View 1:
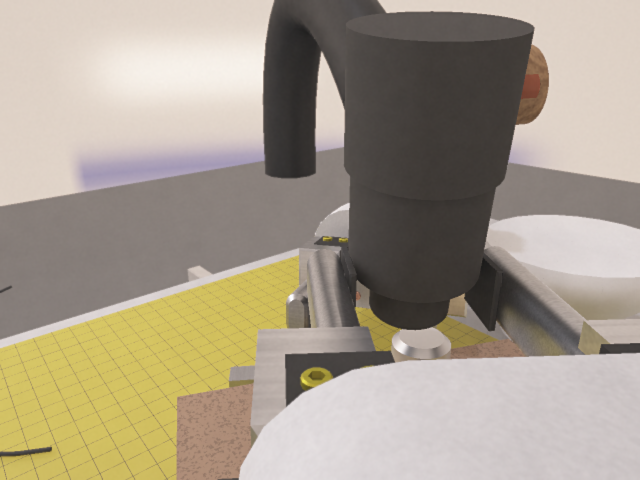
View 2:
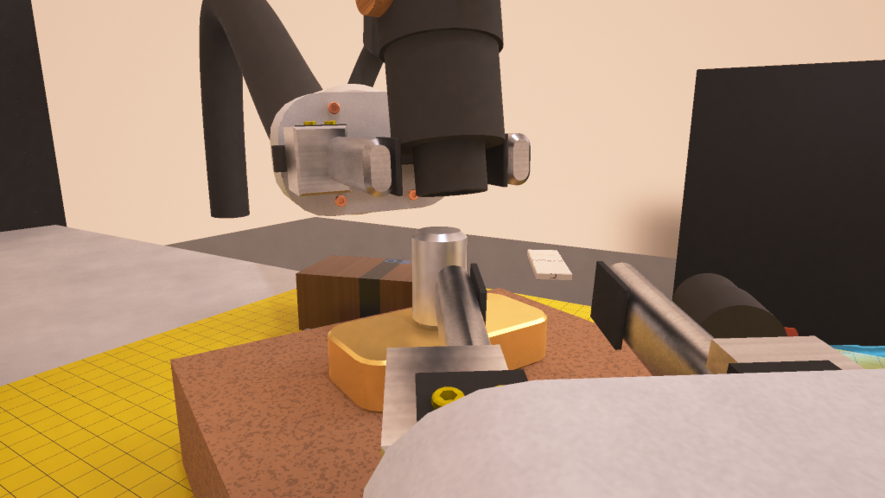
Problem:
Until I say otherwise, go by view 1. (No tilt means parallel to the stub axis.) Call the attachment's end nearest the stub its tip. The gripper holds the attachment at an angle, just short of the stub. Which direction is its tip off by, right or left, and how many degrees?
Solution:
Left, 3 degrees

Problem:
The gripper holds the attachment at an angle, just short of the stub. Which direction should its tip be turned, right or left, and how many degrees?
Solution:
Right, 3 degrees

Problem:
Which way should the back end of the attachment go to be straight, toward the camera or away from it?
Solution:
Away from the camera, by 11°.

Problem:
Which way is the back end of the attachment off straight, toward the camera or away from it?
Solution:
Toward the camera, by 11°.

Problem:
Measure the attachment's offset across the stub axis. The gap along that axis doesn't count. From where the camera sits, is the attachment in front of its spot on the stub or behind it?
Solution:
in front

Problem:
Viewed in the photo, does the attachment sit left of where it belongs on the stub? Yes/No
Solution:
Yes

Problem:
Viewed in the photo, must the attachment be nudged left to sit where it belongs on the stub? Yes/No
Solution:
No
